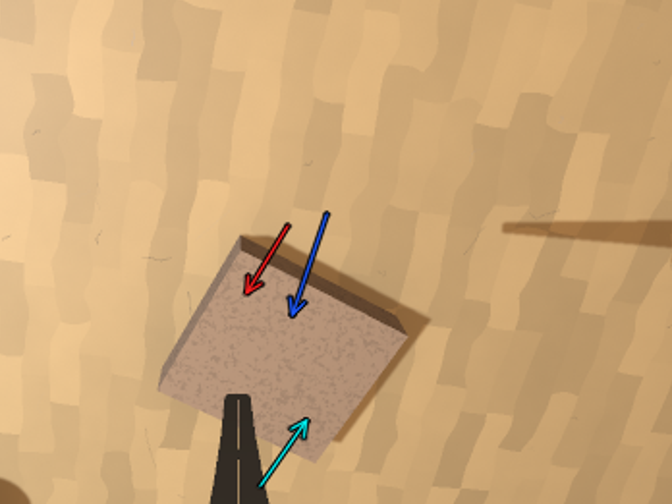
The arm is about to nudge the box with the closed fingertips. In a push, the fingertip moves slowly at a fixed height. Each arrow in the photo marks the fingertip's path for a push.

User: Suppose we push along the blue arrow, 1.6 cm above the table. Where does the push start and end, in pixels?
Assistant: From (326, 213) to (292, 314)

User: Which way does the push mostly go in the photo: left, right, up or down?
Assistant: down

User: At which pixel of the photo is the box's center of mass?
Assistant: (278, 352)

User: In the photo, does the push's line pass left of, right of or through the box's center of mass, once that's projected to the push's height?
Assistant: Through it

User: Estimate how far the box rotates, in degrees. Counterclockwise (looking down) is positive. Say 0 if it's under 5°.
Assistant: 0
